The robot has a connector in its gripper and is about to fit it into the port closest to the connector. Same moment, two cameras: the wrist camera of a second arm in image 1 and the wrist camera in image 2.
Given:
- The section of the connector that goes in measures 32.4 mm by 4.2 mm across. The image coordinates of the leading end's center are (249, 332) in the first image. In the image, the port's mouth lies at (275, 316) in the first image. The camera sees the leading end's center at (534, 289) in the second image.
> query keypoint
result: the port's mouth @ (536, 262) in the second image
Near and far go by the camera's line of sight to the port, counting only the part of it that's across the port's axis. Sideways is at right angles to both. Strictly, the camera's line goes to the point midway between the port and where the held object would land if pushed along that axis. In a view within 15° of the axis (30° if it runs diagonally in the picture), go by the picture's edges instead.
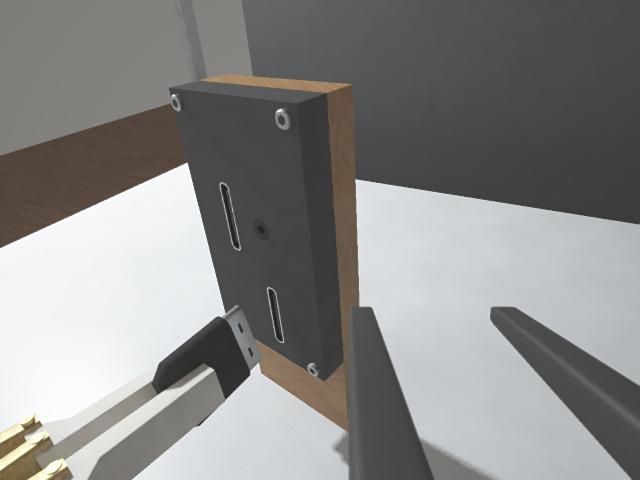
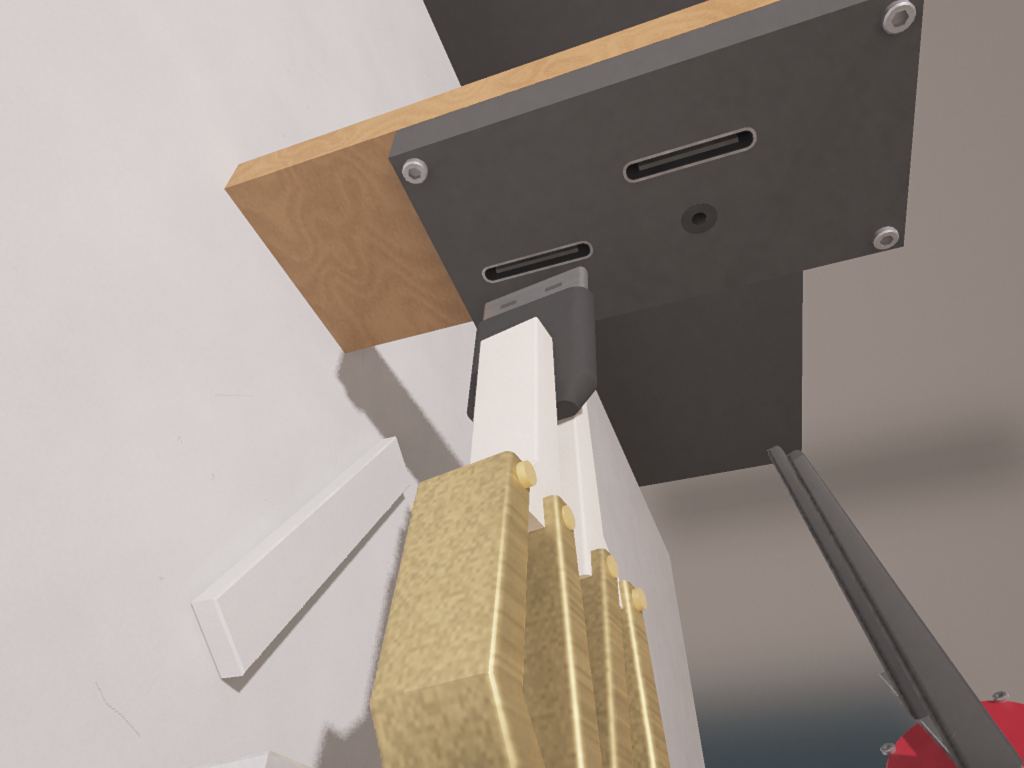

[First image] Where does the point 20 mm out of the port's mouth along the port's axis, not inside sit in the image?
(244, 340)
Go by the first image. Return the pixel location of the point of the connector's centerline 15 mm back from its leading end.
(225, 354)
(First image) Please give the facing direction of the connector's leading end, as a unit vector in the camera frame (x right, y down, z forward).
[0.60, -0.49, 0.64]
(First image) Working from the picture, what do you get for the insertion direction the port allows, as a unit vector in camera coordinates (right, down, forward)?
[0.64, -0.44, 0.63]
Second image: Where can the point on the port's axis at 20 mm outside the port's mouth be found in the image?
(536, 305)
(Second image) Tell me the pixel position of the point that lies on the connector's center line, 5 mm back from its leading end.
(534, 301)
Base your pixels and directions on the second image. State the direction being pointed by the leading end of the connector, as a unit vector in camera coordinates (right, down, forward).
[0.05, -0.77, 0.64]
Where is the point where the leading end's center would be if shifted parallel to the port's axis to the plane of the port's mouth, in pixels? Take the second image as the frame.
(534, 257)
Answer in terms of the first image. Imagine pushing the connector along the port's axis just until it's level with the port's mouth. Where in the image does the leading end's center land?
(273, 314)
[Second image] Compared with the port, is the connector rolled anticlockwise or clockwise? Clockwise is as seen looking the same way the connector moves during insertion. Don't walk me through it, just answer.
anticlockwise
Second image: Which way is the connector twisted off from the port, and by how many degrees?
Counterclockwise, 11°
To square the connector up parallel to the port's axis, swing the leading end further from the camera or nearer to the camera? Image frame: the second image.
further
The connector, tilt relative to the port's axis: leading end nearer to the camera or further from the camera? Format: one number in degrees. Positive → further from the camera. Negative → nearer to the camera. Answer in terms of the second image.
-3
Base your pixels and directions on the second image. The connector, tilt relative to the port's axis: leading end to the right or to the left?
right
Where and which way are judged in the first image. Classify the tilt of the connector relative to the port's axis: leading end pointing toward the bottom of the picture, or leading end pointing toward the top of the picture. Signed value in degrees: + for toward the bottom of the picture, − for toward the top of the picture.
-4
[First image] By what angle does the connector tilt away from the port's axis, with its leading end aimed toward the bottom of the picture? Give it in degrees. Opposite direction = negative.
-4
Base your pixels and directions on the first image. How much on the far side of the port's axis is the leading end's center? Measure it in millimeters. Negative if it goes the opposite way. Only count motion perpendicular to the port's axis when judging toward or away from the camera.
1.3
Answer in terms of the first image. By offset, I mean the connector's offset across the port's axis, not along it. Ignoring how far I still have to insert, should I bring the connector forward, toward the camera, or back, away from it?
I should bring it forward.
